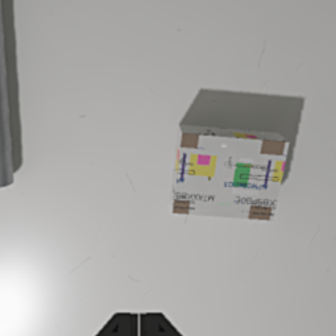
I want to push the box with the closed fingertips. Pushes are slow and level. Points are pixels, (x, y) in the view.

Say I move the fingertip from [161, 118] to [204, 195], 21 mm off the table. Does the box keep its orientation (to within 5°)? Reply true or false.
false

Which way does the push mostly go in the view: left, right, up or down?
down
